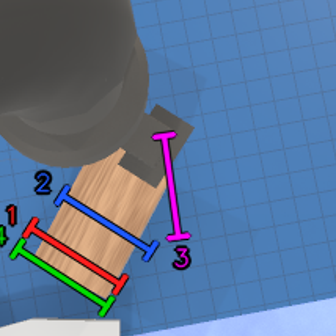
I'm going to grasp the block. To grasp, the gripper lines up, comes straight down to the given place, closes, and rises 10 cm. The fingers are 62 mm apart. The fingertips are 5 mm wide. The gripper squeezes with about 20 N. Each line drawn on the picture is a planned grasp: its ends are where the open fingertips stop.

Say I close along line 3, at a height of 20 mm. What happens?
It slips out as the fingers close.
